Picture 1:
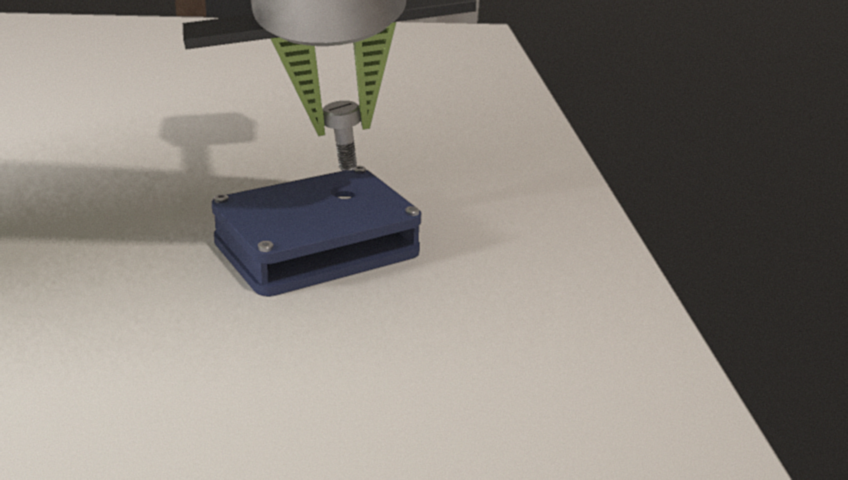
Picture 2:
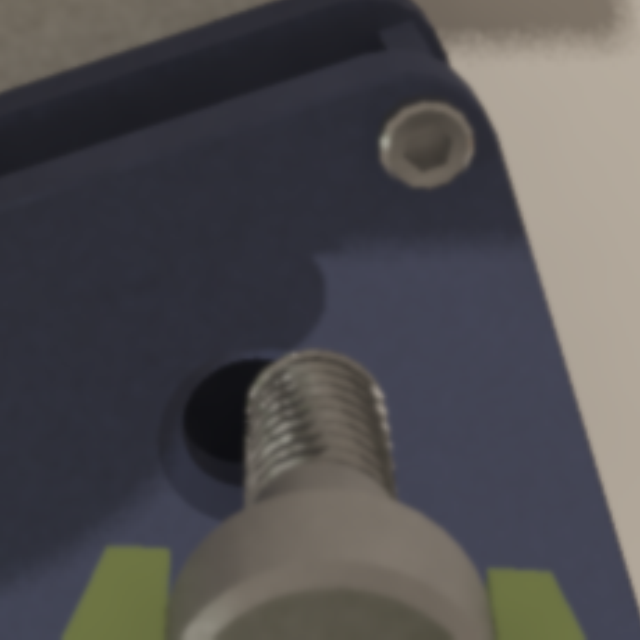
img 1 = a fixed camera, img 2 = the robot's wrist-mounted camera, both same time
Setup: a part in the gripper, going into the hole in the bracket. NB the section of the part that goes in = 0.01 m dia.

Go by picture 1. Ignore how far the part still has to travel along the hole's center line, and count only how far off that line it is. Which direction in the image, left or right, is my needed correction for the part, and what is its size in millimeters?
Left, 1 mm
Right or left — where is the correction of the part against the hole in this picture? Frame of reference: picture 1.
Left
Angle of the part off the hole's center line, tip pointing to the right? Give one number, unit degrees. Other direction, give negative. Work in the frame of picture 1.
7
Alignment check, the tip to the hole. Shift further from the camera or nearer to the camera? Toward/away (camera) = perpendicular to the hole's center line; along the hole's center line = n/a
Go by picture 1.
Nearer
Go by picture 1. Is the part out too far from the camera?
Yes
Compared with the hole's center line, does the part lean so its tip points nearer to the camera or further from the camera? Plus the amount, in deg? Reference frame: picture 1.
1° further
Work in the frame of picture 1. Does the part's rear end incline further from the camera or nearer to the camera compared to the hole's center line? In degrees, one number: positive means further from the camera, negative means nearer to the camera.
-1
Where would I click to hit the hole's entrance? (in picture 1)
(345, 192)
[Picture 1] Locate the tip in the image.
(348, 166)
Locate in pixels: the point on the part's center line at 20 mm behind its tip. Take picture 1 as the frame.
(343, 131)
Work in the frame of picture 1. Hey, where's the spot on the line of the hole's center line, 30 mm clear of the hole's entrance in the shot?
(345, 138)
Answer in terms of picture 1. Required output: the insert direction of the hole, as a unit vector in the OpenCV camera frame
[-0.05, 0.87, 0.49]
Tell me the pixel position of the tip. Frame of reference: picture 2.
(316, 409)
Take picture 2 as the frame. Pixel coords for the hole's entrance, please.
(255, 436)
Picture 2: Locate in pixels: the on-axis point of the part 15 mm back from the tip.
(322, 532)
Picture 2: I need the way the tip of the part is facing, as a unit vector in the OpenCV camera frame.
[0.02, -0.22, 0.97]
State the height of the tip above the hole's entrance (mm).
10
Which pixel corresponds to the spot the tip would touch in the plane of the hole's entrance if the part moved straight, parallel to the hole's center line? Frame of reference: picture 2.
(295, 338)
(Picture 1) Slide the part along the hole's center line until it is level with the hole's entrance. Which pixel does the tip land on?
(347, 185)
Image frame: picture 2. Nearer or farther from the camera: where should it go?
farther
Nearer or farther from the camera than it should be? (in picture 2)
nearer
